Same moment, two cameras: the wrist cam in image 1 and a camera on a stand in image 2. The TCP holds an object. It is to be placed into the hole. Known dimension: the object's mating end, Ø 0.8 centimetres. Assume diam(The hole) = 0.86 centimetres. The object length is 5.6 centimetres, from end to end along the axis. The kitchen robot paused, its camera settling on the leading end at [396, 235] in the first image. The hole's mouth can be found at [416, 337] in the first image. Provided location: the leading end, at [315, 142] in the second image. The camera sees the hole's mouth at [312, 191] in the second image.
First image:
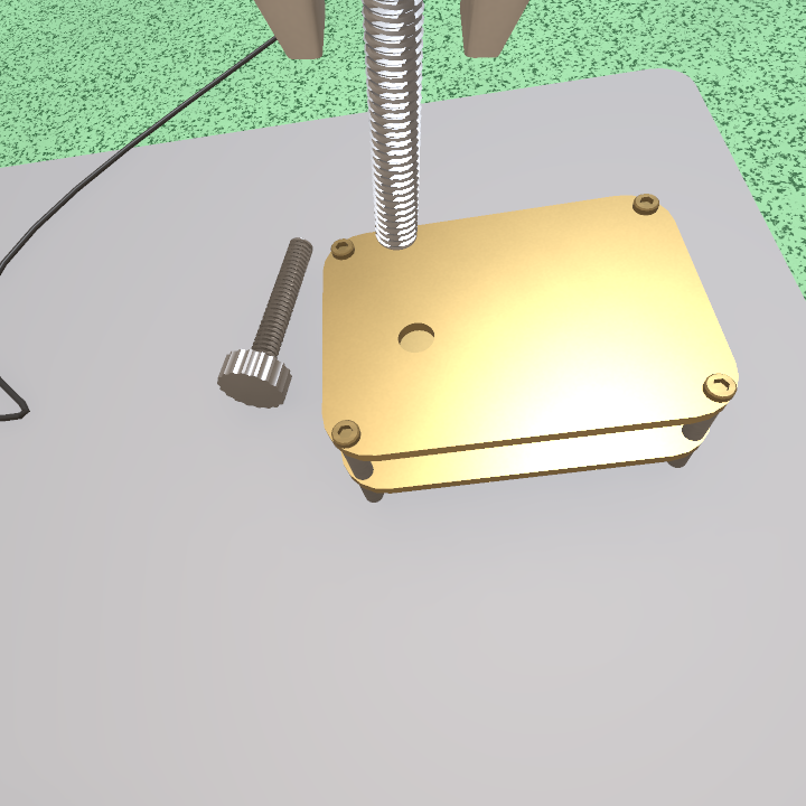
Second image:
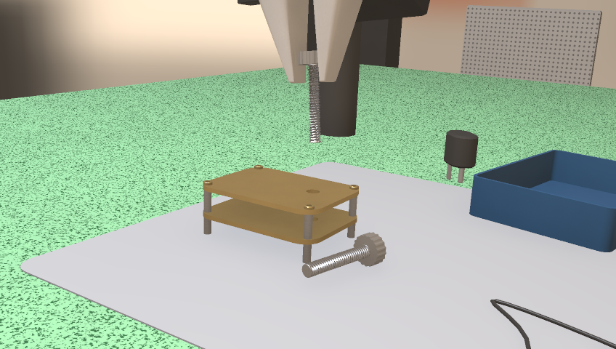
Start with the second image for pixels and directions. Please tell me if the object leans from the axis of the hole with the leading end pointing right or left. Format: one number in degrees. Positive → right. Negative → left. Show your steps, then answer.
Leading end at [315, 142]
50 mm back along its center line: [313, 60]
If it were straight, that would be at [318, 61]
The difference has a component of 5.5 px left
At about 1.64 px/mm, that's 5.5 / 1.64 = 3.4 mm
Its top leans asin(3.4 / 50) = 4° that way, so its leading end points right
So: 4
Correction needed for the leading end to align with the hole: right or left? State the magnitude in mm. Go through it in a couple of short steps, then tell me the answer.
Leading end at [315, 142], hole at [312, 191]
Gap along the axis ≈ 31.9 mm
Pushed straight in, it lands at [312, 191]
Its miss has a component of 0.2 px left
Scale that way ≈ 1.57 px/mm
Offset = 0.2 / 1.57 = 0.1 mm
So: right, 0.1 mm
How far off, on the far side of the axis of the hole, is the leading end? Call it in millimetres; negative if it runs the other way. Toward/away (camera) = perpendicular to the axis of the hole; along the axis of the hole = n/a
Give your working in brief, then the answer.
The second image: leading end at [315, 142], hole at [312, 191]
The first image: leading end at [396, 235], hole at [416, 337]
Let g be the gap along the axis, d the offset away from the second image's camera, and s the offset to the right in the second image
s ≈ -0.1 mm
In the second image it looks 30.5 mm out along the axis: 0.96 g + 0.28 d = 30.5
In the first image it looks 19.5 mm out along the axis: 0.6 g - 0.71 d - 0.36 s = 19.5
Solving: g = 31.9 mm, d = -0.5 mm
So: -0.5
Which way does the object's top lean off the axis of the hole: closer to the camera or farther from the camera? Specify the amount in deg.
farther, 8°
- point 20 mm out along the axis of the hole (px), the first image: [404, 279]
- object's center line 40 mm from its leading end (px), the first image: [393, 16]
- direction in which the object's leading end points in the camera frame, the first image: [-0.01, 0.44, 0.90]
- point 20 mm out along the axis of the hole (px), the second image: [314, 160]
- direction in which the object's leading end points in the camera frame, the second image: [0.02, 0.99, 0.12]
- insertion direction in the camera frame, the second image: [-0.04, 0.97, 0.26]
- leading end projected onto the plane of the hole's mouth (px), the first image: [416, 336]
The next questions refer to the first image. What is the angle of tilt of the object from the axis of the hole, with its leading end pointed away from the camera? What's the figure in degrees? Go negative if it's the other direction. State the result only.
5
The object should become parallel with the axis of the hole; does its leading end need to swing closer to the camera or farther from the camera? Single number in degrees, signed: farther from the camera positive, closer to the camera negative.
-5
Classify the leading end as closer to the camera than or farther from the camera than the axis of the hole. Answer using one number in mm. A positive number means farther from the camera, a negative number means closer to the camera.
0.2
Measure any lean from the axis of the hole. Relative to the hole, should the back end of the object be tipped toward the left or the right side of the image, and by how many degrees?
Toward the left side, 7 degrees
